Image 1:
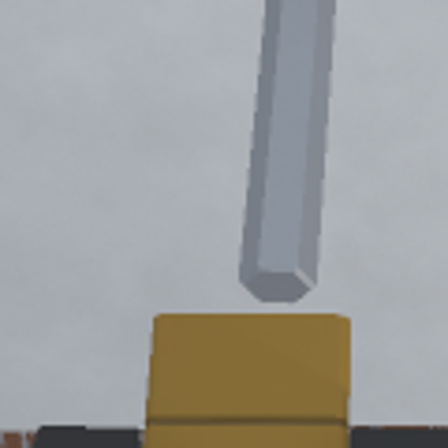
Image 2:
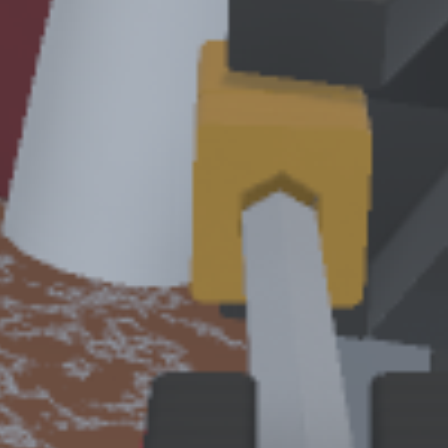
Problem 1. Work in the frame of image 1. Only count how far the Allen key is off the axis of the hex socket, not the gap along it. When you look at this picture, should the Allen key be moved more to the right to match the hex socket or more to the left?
left

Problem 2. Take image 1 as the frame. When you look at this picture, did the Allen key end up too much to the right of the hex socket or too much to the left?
right

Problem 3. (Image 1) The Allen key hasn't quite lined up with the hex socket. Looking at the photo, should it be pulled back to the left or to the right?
It should be pulled back to the left.

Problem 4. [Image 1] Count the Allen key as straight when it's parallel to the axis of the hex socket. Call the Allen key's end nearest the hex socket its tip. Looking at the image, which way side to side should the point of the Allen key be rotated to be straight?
Right

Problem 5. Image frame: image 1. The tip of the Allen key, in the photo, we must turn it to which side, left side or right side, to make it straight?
right

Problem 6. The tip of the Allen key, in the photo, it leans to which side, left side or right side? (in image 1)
left
